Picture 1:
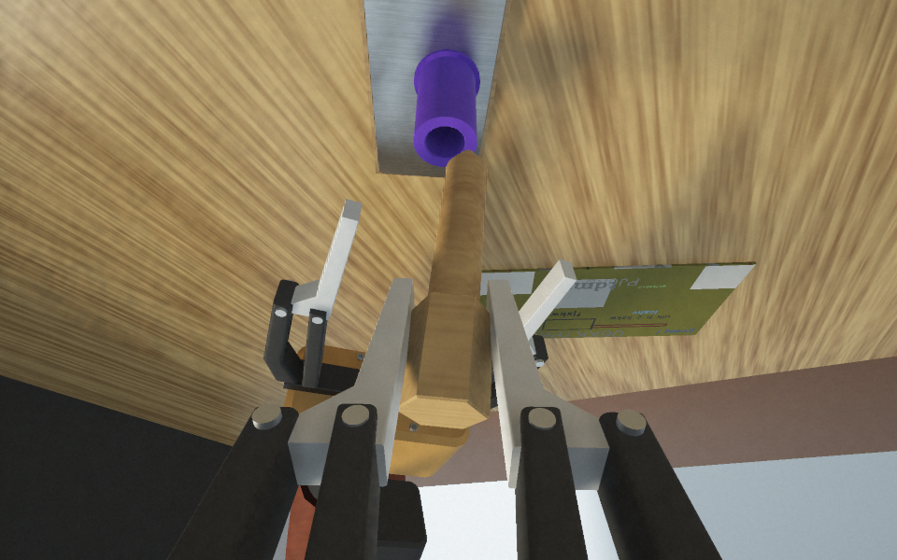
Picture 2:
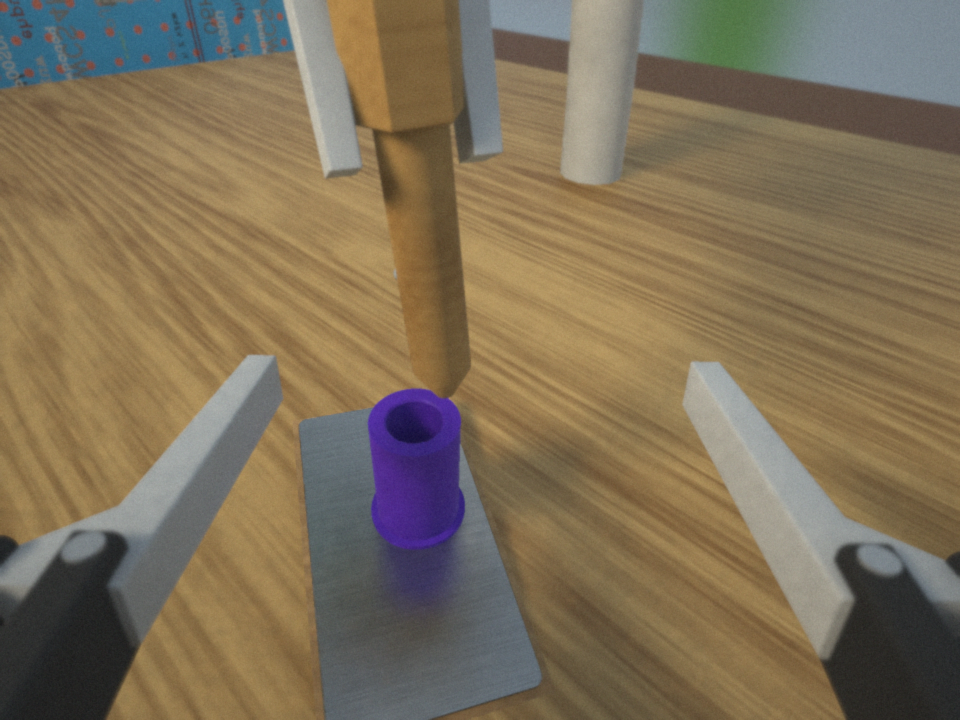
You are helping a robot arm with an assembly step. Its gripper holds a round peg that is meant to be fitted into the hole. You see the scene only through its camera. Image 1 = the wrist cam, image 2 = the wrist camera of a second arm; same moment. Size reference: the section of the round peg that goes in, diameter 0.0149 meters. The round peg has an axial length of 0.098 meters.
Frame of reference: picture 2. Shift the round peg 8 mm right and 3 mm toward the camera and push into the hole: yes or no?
No. That move goes the wrong way. Tilt the round peg's rear end 6° right and 4° toward the camera, pivoting on its tip. Move the round peg 8 mm left and 3 mm toward the camera. Then push it straight in.
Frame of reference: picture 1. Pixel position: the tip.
(468, 155)
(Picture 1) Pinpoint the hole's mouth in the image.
(445, 143)
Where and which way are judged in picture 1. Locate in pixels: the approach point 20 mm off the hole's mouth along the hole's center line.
(444, 181)
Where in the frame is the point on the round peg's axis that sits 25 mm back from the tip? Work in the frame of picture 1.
(463, 201)
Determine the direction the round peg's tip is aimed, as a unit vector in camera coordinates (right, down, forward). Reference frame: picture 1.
[0.09, -0.80, 0.59]
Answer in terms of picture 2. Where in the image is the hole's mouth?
(414, 420)
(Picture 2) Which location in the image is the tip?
(445, 392)
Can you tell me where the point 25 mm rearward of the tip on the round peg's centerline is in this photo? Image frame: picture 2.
(434, 311)
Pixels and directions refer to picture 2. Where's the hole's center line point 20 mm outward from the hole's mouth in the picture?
(411, 363)
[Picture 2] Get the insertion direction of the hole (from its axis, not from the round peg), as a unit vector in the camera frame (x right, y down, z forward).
[-0.04, 0.76, 0.65]
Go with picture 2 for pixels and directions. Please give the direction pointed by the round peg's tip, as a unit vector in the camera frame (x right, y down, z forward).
[0.06, 0.79, 0.61]
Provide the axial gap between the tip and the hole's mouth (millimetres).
7
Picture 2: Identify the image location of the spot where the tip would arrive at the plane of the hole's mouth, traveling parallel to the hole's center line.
(445, 411)
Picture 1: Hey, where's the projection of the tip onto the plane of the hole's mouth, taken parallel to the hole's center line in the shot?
(468, 142)
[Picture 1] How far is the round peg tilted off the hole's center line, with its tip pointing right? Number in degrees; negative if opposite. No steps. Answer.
+4
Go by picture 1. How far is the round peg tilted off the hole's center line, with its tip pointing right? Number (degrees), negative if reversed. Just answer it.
+4
